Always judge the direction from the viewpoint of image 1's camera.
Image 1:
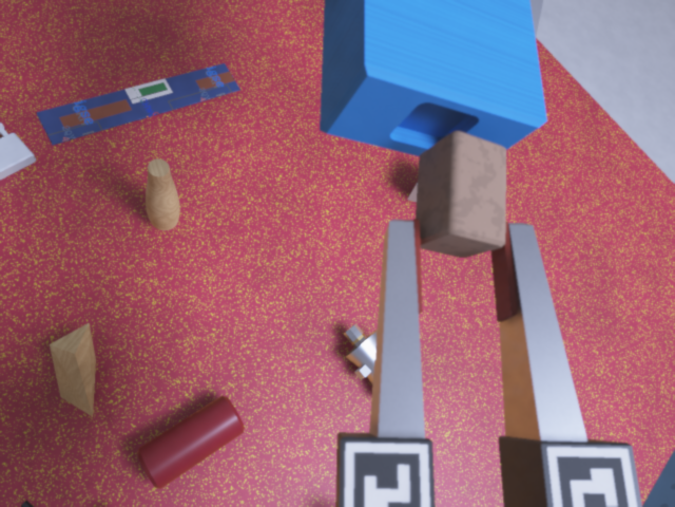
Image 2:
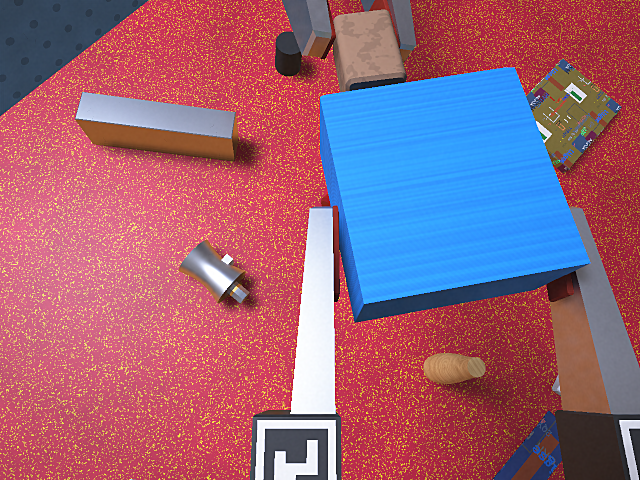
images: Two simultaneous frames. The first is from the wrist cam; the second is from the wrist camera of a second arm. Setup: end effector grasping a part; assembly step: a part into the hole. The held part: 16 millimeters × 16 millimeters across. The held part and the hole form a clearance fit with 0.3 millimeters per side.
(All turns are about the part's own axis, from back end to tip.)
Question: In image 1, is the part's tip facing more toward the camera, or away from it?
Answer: Away

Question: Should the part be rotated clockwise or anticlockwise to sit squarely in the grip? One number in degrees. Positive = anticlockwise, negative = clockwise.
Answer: 21.8
